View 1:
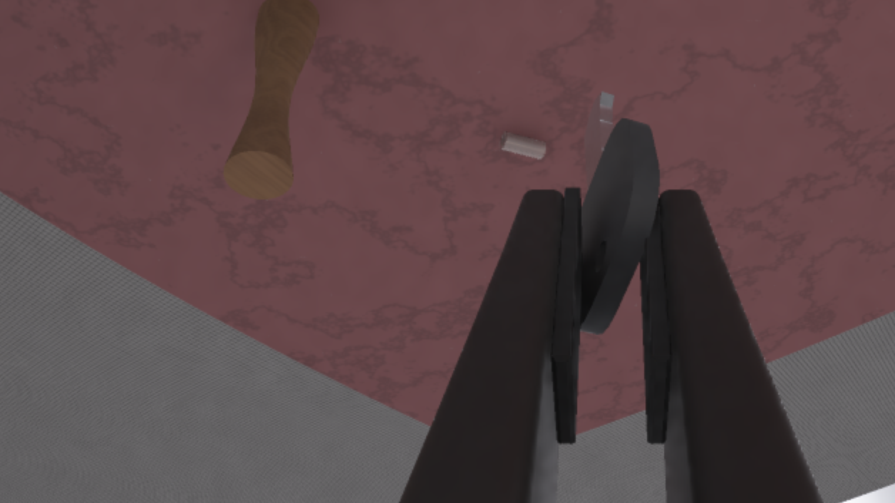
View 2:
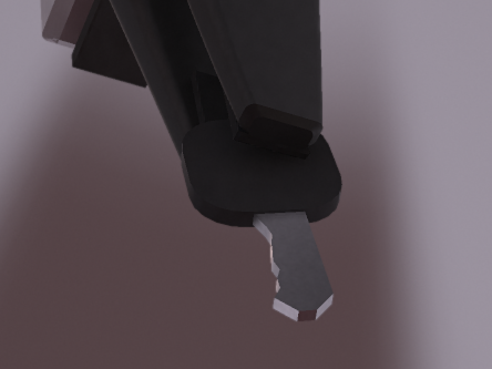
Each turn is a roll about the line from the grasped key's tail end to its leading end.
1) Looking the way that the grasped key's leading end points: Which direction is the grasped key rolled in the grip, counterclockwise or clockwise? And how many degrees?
Clockwise, 19°
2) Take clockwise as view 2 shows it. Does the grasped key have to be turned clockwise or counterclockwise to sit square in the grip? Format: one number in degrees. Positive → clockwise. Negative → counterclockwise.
19
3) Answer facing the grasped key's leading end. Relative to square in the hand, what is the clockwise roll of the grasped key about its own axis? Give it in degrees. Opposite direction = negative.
-19
